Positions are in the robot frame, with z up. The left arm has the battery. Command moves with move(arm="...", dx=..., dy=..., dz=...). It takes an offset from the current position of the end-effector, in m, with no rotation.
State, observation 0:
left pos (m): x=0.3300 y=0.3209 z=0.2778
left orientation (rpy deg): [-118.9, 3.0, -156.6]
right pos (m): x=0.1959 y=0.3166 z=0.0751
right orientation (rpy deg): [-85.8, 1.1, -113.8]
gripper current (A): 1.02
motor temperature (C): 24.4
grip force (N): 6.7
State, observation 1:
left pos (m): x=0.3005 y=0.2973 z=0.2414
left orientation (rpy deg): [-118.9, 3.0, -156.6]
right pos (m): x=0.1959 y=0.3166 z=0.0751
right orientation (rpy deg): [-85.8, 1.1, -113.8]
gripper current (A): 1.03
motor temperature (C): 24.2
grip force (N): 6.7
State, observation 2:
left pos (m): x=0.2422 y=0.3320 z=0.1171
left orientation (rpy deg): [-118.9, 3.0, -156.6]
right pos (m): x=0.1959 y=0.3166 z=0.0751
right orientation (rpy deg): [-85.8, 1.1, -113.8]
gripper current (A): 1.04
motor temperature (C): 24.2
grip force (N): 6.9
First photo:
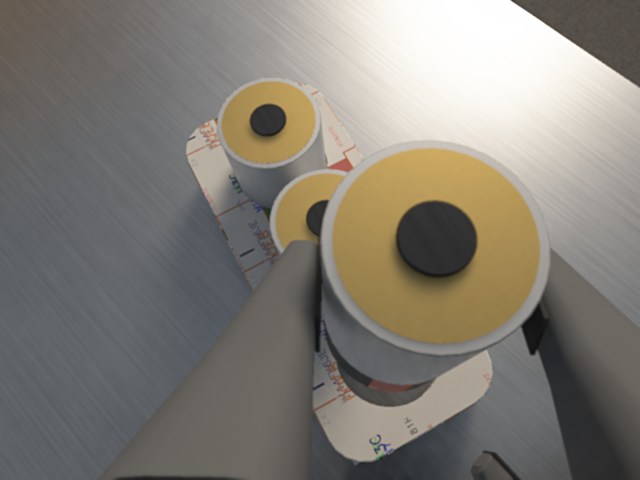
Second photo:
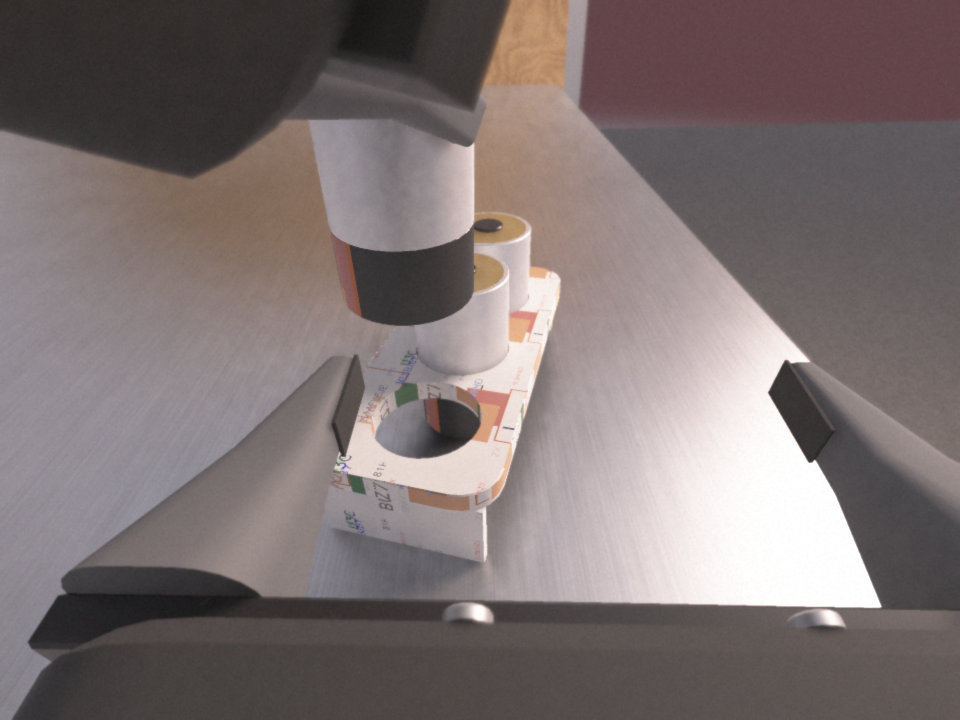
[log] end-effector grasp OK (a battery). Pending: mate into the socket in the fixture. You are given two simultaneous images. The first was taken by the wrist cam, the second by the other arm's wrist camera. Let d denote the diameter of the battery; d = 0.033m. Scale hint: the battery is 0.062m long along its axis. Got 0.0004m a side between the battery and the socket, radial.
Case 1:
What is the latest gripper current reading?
1.04 A
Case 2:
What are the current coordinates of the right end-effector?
x=0.1959 y=0.3166 z=0.0751
